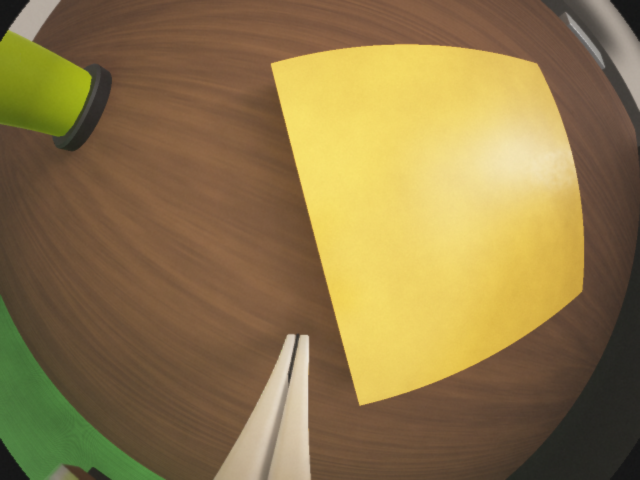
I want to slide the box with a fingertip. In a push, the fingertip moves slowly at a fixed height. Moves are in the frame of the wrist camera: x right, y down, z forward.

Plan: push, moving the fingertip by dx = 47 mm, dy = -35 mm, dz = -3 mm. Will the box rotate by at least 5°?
No
